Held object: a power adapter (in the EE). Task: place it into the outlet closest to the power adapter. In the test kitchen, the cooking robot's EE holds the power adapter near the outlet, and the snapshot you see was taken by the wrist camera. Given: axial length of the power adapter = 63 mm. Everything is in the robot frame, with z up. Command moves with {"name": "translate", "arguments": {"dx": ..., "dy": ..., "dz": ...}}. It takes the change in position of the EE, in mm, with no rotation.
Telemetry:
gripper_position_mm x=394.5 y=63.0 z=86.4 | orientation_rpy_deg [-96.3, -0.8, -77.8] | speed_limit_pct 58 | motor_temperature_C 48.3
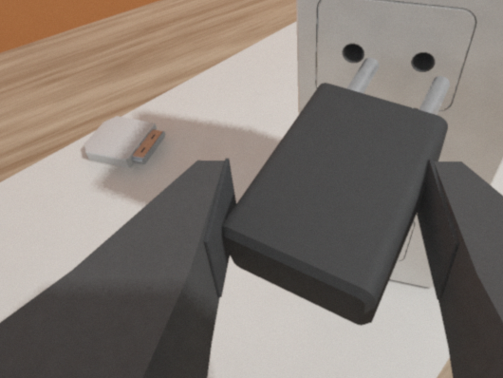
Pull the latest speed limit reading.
58%
